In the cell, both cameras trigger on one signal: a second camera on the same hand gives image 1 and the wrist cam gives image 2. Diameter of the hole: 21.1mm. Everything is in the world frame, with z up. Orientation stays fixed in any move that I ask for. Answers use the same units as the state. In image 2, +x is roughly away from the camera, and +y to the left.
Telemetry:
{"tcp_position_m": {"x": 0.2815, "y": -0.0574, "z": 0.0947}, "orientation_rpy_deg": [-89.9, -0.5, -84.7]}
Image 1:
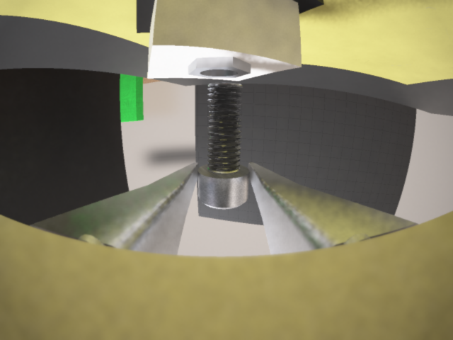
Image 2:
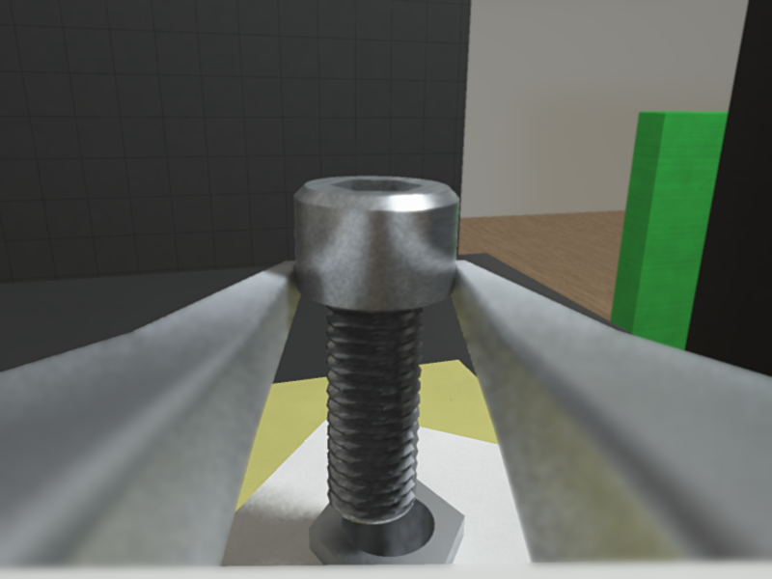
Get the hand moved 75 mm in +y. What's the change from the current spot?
{"x": 0.0000, "y": 0.0750, "z": 0.0000}
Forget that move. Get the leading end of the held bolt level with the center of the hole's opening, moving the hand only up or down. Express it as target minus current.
{"x": 0.0000, "y": 0.0000, "z": -0.0065}
